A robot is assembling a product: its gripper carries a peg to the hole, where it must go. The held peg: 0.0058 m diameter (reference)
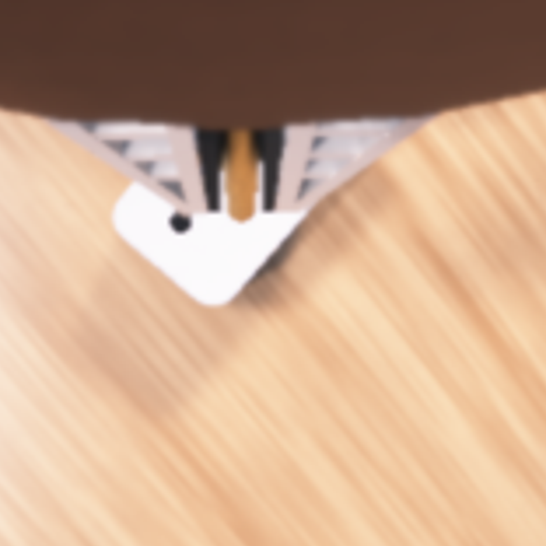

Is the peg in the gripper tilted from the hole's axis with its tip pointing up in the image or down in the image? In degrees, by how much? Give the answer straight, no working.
down, 9°
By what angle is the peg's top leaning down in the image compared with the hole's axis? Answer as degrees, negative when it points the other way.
-9
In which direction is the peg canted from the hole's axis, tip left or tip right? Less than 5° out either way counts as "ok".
ok
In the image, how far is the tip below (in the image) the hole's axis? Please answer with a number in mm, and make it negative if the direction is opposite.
2
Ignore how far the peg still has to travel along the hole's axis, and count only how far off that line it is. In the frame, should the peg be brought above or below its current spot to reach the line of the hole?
Above
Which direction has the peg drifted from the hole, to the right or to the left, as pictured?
It has drifted to the right.
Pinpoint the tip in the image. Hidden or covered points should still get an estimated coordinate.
(241, 209)
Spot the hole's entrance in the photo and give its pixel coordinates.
(181, 221)
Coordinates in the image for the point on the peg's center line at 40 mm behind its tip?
(241, 147)
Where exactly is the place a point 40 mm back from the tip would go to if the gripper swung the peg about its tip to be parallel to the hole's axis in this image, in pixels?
(259, 188)
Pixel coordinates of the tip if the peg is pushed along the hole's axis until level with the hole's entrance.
(224, 230)
